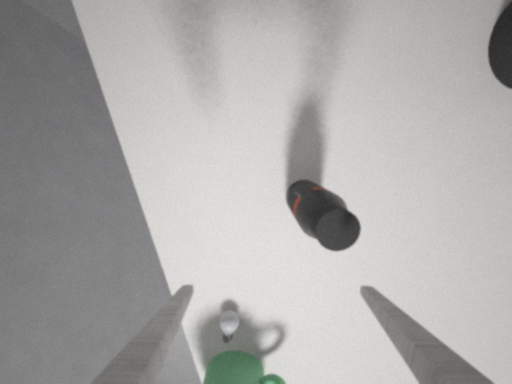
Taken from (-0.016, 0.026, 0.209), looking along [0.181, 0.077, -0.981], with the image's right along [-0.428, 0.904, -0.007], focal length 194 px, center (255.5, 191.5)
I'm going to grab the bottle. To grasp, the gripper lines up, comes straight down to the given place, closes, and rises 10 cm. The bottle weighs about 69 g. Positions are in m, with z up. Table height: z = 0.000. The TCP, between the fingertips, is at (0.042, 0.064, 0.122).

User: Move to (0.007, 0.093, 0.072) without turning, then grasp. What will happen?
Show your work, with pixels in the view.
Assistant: Open fingertips: (268, 220) and (383, 220)
Their height above the table: 0.072 m
Way in: clear.
The fingers overlap it by 0.023 m from their tips.
Width at the pads: 0.033 m
Once gripped, the pads press on it about 25° from head-on.
Weight: about 69 g
Center of mass: (314, 207), 0.002 m horizontally from the middle of where it's gripped
The pads can hold that.
Answer: It's held firmly, and lifts cleanly.

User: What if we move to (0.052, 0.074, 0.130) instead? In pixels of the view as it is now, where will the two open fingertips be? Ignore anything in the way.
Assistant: (197, 325) and (374, 326)

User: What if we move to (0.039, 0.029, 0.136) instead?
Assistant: (106, 274) and (307, 275)
